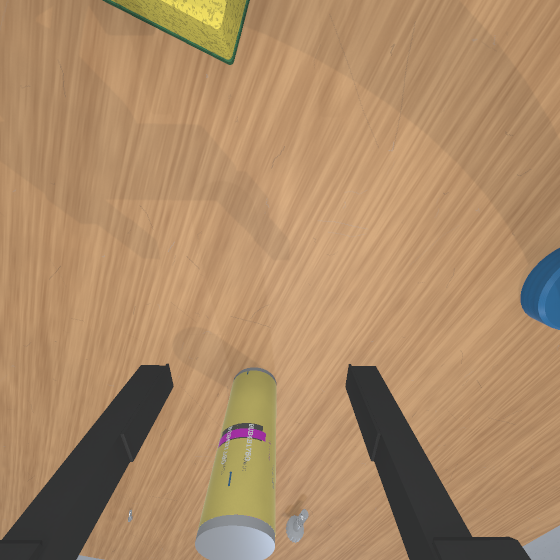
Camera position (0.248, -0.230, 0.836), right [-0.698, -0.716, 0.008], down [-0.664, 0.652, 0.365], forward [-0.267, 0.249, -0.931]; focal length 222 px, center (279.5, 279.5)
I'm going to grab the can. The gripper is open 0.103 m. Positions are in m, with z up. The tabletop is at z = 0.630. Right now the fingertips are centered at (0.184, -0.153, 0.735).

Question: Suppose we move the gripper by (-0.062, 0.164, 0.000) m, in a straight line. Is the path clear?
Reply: No.

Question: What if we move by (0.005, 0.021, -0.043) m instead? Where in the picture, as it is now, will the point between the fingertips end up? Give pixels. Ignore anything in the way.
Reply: (240, 344)

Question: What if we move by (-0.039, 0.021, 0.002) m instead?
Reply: (280, 428)
